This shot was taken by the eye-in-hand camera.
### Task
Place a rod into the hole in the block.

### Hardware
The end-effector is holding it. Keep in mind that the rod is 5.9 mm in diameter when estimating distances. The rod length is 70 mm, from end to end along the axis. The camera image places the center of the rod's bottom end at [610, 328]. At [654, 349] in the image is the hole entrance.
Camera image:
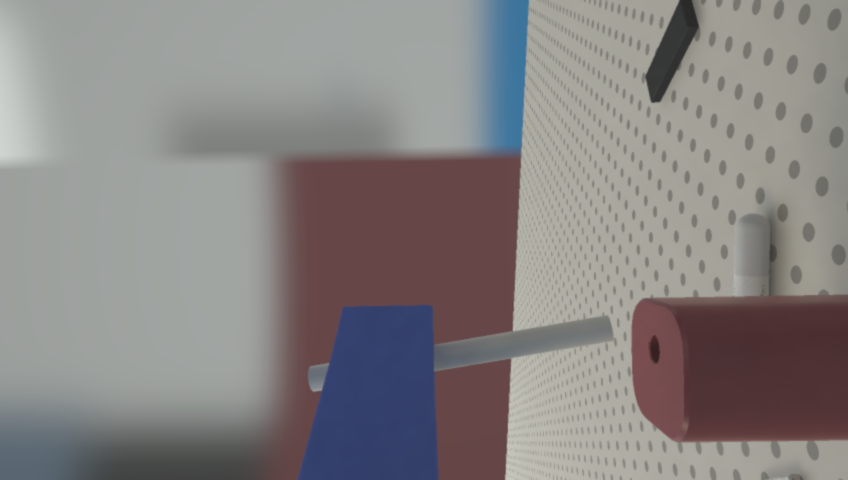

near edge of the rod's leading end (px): [612, 328]
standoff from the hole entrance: 11 mm
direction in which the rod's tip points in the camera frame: [0.97, -0.19, -0.12]
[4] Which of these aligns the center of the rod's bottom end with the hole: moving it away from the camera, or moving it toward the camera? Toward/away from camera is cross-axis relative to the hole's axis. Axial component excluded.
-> away
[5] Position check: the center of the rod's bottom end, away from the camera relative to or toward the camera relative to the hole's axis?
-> toward
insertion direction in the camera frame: [1.00, -0.02, -0.02]
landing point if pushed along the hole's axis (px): [657, 327]
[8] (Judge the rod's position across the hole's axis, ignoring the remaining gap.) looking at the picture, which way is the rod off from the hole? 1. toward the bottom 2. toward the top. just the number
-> 2
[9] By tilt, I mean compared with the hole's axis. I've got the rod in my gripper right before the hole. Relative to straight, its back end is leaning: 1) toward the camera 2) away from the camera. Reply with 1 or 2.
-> 2
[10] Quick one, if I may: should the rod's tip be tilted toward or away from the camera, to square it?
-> Away
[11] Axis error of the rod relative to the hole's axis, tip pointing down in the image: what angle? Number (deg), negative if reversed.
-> -9
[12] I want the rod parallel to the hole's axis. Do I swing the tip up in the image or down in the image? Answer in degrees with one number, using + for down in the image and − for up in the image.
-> 9
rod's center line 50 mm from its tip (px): [393, 365]
